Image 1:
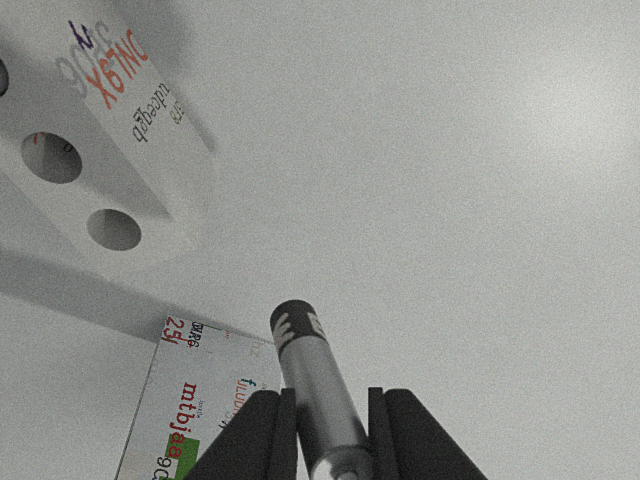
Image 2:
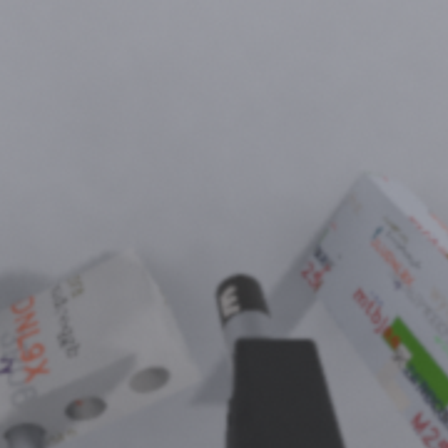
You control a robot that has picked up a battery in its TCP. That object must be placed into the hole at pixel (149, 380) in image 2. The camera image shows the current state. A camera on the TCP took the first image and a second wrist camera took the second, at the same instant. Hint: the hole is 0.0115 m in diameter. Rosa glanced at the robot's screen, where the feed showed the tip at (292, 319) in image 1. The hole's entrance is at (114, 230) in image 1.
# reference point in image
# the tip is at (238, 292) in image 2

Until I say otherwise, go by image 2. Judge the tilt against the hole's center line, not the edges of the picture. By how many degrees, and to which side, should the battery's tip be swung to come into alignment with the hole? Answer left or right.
10.5 degrees, left
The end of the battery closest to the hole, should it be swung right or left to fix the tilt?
It should be swung left.
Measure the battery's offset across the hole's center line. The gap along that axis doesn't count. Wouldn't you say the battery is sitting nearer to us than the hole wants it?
Yes
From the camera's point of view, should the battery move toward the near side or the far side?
Toward the far side.
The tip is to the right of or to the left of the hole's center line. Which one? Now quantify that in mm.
right, 28.5 mm
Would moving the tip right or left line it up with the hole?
left
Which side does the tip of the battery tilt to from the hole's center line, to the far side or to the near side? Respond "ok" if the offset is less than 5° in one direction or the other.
far side
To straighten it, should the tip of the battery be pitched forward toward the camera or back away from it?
The tip should be pitched forward toward the camera.
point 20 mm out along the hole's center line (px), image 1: (81, 296)
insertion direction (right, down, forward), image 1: [0.00, -0.62, 0.78]
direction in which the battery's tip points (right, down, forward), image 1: [-0.22, -0.38, 0.90]
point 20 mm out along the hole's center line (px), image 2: (174, 440)
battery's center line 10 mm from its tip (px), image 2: (245, 317)
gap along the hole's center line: 9.2 mm
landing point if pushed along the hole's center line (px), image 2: (223, 266)
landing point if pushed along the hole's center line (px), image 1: (294, 290)
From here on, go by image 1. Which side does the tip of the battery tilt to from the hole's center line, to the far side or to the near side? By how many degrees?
far side, 18.8°
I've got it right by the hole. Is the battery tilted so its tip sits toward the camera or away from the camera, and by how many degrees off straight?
Tip away from the camera, 18.8°
